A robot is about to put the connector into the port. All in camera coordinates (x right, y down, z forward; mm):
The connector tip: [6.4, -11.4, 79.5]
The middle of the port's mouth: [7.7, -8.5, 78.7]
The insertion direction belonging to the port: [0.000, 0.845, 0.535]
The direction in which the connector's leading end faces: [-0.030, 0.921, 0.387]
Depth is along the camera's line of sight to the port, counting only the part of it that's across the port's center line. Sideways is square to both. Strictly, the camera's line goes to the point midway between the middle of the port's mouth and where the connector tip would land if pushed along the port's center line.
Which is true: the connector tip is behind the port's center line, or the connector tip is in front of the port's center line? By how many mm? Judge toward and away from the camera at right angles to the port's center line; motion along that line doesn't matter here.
2.1 mm behind

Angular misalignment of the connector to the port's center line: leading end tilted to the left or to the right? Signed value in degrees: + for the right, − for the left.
-1

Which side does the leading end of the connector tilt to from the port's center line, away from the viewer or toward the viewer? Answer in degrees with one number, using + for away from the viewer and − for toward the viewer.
-10

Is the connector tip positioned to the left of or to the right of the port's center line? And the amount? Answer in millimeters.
1.5 mm left
